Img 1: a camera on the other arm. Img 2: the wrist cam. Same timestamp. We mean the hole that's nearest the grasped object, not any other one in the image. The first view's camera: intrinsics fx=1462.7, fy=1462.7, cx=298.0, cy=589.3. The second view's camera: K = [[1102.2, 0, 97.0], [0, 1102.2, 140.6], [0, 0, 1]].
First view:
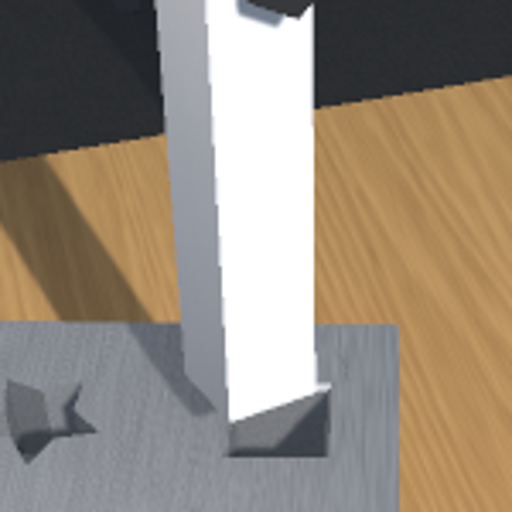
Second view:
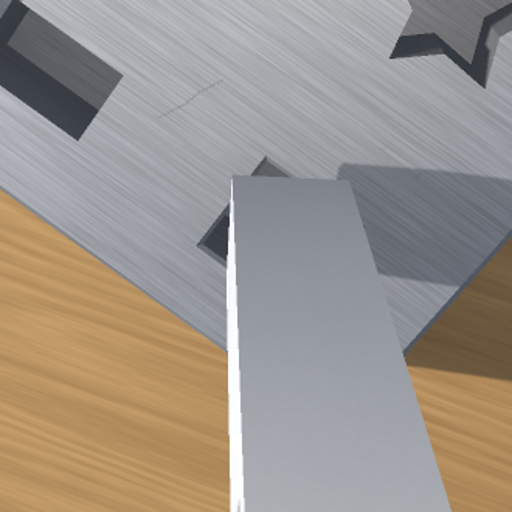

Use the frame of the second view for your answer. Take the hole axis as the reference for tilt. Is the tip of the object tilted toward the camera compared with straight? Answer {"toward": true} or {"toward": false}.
{"toward": true}
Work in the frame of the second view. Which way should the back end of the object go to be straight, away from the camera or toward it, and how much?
Toward the camera, 4 degrees.
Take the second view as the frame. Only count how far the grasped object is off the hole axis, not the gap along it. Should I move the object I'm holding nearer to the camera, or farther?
I should move it farther.
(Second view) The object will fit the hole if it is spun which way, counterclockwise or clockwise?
clockwise
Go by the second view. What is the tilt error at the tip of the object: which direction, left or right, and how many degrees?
Left, 7°
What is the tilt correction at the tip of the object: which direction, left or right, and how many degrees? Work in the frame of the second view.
Right, 7°
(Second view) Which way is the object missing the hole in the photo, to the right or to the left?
It's missing it to the right.
